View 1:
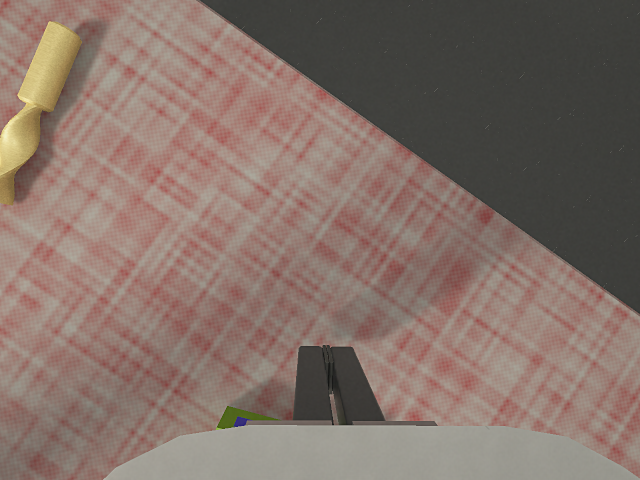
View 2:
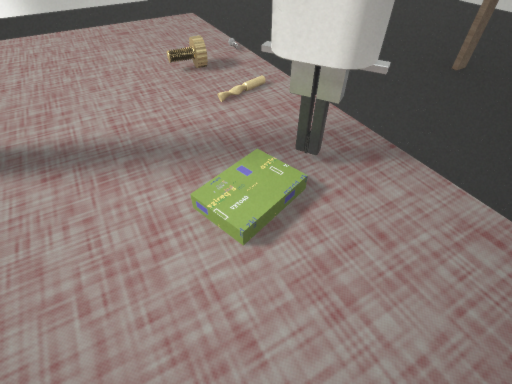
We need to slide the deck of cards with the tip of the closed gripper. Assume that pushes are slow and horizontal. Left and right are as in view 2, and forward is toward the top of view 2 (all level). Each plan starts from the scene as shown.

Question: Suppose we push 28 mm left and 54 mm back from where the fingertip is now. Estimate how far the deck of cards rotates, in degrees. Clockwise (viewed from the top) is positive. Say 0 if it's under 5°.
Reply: 12

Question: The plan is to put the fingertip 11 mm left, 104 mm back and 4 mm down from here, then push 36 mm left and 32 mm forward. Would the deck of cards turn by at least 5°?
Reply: No.

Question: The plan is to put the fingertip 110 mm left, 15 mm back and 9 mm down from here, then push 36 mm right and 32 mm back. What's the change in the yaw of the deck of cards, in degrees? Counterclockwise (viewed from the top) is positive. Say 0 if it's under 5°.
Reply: 0

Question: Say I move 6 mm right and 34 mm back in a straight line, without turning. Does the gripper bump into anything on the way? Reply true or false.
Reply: false

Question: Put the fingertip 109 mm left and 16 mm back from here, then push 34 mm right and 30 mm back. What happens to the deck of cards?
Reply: It slides along with almost no turn.

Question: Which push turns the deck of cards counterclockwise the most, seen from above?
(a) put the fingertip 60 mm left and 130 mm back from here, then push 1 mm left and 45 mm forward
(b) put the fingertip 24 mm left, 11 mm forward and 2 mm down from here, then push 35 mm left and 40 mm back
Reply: (b)

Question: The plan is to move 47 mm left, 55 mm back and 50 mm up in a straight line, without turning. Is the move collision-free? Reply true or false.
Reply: true

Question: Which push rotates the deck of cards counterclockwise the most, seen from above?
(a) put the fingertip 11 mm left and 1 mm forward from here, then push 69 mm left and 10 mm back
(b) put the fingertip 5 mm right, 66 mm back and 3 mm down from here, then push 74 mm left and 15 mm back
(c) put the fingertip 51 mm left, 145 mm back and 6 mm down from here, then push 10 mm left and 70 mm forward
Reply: (a)
